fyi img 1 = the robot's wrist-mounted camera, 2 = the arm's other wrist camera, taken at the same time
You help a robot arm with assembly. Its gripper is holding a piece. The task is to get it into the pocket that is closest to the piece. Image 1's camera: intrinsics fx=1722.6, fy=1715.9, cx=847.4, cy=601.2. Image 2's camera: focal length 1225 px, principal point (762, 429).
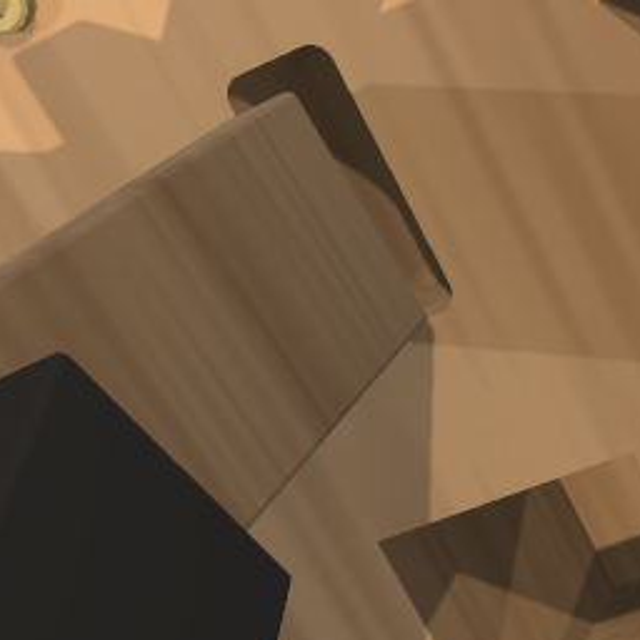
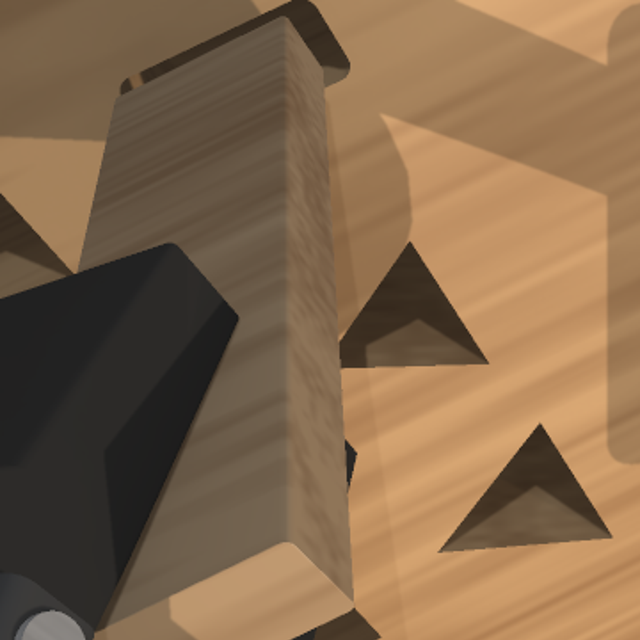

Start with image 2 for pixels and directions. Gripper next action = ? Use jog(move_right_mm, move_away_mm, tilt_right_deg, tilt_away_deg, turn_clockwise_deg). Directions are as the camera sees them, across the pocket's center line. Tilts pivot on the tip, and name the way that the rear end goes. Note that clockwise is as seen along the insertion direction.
jog(1.8, 0.2, 2, -3, 2)
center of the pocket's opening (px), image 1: (341, 196)
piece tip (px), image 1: (325, 225)
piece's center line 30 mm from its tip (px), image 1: (179, 352)
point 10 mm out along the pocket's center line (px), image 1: (295, 226)
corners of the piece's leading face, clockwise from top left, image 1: (215, 126), (292, 88), (430, 319), (356, 352)
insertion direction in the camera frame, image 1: [0.13, -0.46, 0.88]
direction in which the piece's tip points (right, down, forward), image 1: [0.09, -0.50, 0.86]
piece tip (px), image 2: (220, 86)
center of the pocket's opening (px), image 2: (237, 79)
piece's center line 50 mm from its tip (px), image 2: (200, 333)
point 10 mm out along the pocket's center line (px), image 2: (238, 113)
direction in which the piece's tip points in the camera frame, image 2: [-0.28, -0.63, 0.72]
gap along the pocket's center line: 3.1 mm
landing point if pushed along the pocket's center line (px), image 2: (220, 76)
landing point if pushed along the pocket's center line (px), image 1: (339, 216)
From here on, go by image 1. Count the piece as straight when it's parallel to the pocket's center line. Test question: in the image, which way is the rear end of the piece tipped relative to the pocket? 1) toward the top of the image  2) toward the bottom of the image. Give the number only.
2
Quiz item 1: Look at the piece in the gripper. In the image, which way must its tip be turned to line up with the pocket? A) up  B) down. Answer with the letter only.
B
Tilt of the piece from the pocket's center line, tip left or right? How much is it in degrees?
left, 2.4°
